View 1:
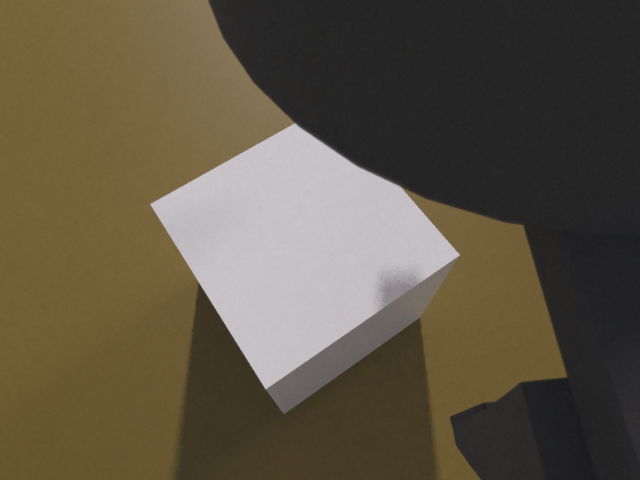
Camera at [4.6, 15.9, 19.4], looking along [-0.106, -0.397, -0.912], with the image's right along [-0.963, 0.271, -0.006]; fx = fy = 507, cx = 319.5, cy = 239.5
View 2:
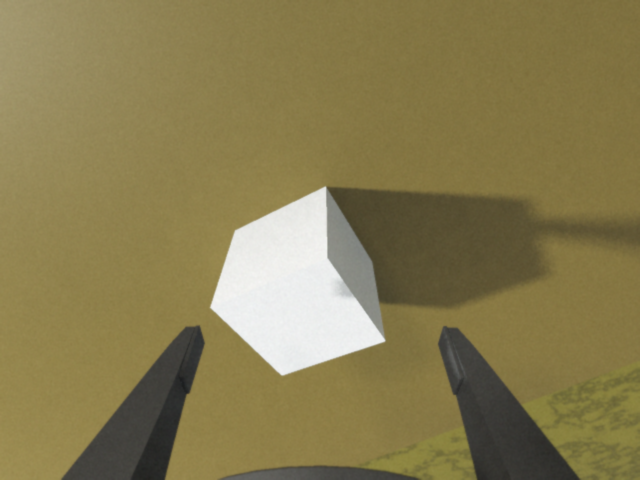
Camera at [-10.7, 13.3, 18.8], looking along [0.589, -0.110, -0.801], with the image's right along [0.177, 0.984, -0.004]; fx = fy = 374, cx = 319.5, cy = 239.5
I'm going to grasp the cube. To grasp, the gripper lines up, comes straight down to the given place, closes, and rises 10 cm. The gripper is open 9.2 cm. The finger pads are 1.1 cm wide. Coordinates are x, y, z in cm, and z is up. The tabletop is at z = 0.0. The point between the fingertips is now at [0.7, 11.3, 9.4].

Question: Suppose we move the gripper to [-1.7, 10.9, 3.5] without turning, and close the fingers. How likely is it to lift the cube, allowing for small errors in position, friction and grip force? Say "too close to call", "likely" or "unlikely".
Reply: unlikely

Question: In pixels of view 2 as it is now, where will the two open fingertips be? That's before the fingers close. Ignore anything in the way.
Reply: [208, 204] and [402, 204]

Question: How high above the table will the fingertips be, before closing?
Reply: 3.5 cm
